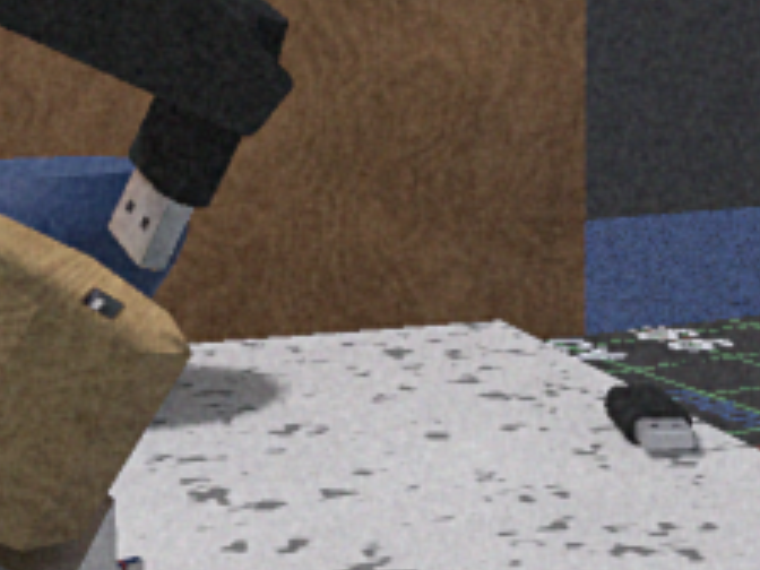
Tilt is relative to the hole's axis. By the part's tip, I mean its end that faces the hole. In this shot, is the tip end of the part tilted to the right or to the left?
It's tilted to the right.

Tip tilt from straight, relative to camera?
9° away from the camera.

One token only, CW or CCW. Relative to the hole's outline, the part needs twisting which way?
CW
